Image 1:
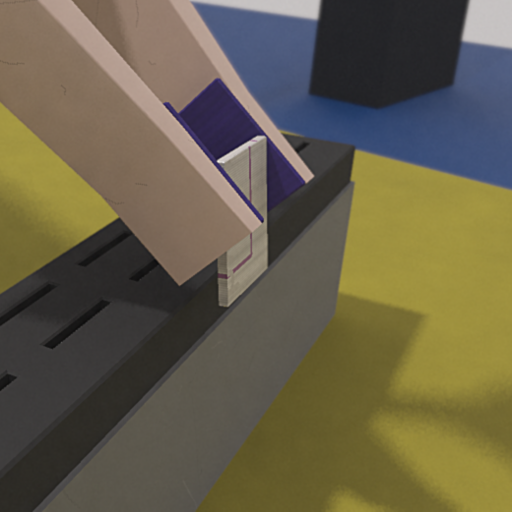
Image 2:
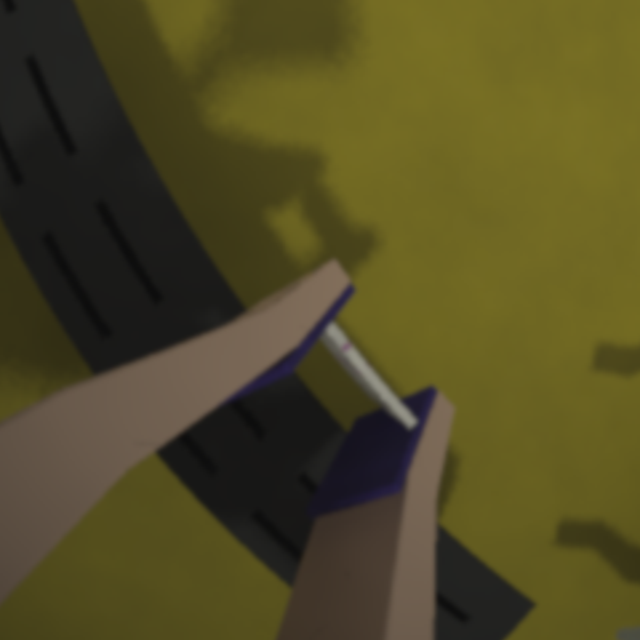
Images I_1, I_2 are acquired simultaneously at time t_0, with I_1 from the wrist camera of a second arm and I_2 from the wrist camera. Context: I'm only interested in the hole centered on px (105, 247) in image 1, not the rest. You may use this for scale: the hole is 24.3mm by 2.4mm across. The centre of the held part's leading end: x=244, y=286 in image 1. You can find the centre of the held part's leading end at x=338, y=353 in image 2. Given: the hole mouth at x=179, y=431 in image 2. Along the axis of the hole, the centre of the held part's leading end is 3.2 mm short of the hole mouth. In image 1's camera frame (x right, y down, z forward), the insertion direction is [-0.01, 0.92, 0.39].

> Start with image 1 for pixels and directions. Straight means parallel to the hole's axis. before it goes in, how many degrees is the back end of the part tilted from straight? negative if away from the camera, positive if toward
-4°

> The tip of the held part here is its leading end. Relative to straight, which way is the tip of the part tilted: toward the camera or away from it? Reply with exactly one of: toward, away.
toward

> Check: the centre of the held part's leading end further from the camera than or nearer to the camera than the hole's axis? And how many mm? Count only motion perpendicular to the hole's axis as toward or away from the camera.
23.2 mm nearer

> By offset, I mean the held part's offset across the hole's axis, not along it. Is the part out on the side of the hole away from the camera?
No

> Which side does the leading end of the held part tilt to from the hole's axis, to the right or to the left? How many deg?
6° right

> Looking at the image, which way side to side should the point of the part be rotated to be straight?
Left

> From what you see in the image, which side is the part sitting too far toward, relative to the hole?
The right
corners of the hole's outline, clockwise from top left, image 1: x=76, y=263, x=123, y=231, x=131, y=233, x=84, y=265
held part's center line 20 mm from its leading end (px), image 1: x=242, y=201
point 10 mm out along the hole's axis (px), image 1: x=106, y=211
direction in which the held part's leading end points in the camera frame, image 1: [0.08, 0.95, 0.31]
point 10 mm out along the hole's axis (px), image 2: x=181, y=441
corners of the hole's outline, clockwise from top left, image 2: x=138, y=388, x=146, y=382, x=220, y=471, x=212, y=477
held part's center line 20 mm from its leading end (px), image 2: x=357, y=367
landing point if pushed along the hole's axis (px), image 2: x=334, y=352
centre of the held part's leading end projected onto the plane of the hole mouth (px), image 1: x=243, y=299
